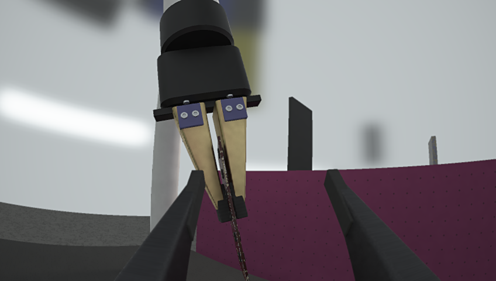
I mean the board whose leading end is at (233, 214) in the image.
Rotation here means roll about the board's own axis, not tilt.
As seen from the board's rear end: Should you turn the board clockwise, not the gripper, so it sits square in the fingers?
yes
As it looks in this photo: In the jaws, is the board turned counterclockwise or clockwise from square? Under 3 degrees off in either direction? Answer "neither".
neither
